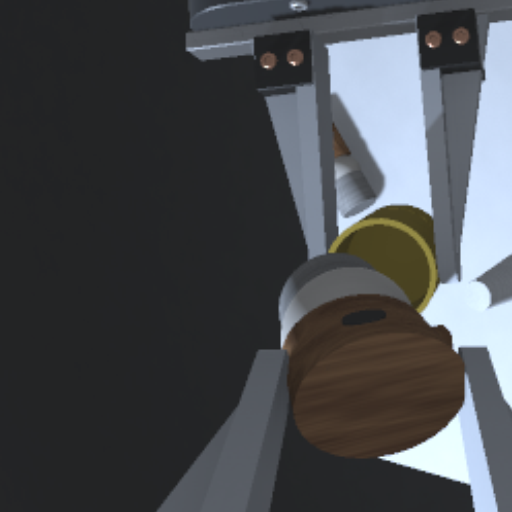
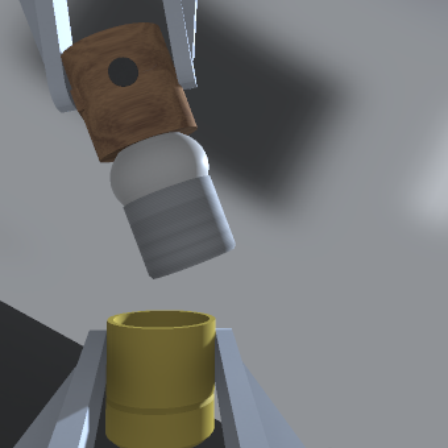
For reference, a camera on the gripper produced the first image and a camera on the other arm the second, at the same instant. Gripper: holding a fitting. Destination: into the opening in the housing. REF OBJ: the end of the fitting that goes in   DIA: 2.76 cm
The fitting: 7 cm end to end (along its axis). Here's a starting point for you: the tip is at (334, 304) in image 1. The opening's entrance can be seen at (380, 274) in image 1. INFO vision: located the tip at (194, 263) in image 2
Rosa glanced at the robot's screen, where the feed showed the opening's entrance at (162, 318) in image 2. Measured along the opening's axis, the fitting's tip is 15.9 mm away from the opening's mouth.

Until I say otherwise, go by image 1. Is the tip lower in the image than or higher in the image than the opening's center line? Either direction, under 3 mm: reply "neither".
lower

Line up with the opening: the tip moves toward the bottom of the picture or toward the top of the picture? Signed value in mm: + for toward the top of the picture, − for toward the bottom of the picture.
5

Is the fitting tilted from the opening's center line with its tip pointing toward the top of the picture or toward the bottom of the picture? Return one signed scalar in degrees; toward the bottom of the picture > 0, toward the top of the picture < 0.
1

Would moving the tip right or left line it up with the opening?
right

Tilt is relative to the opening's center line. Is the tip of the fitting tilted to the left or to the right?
The tip is tilted to the left.

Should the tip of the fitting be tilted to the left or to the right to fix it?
The tip should be tilted to the right.
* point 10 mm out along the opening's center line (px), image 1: (372, 282)
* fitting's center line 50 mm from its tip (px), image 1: (365, 361)
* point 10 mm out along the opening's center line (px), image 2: (162, 284)
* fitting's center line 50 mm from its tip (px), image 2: (135, 107)
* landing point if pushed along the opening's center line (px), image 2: (193, 316)
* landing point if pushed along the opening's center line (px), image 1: (348, 290)

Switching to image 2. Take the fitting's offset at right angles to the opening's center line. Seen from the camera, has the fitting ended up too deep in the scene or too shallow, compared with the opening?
Too deep

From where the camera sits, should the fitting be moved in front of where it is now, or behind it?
in front

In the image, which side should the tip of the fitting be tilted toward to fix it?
Left

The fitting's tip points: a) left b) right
b
